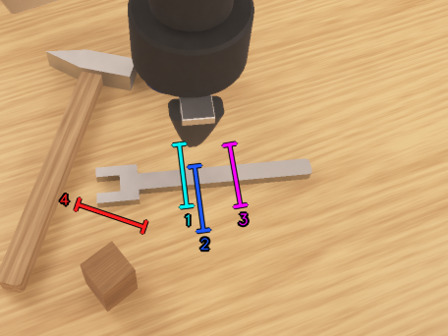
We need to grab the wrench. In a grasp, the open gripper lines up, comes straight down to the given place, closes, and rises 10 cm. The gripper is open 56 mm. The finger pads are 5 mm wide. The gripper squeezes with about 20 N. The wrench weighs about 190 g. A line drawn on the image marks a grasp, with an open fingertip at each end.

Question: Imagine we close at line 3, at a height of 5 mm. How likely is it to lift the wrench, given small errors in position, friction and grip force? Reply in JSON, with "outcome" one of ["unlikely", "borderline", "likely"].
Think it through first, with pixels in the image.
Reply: Open fingertips: (229, 144) and (240, 205)
Way in: clear.
The fingers overlap it by 3 mm from their tips.
Width at the pads: 13 mm
Once gripped, the pads press on it head-on.
Weight: about 190 g
Center of mass: (194, 178), 33 mm horizontally from the middle of where it's gripped
The pads can hold that.
Answer: {"outcome": "likely"}
